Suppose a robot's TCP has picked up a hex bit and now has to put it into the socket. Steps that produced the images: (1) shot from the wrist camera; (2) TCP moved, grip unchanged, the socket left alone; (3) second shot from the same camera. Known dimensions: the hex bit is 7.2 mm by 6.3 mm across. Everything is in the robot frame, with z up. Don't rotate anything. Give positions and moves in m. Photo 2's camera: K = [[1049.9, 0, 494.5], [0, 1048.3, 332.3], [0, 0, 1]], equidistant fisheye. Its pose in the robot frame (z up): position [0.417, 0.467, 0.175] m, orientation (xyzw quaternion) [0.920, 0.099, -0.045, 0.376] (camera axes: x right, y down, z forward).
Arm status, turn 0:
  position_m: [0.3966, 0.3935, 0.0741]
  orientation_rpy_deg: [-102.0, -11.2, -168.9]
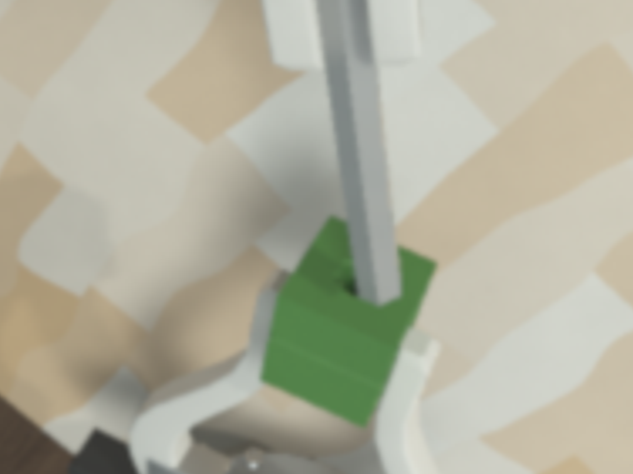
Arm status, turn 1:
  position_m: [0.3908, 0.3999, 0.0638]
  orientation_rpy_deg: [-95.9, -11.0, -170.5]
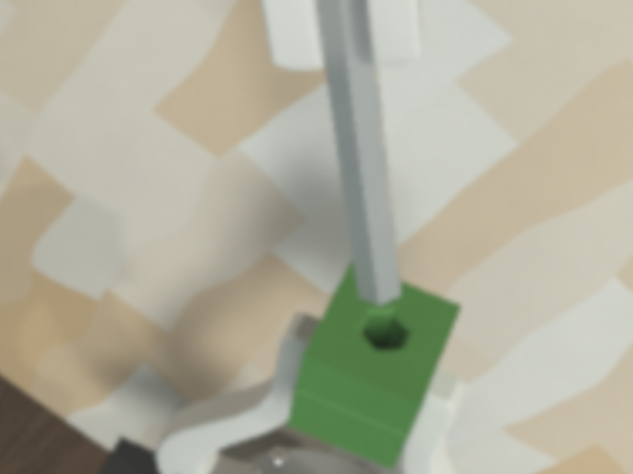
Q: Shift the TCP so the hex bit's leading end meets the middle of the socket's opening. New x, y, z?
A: [0.3921, 0.3906, 0.0628]
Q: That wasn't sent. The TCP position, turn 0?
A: [0.3966, 0.3935, 0.0741]
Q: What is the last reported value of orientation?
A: [-95.9, -11.0, -170.5]
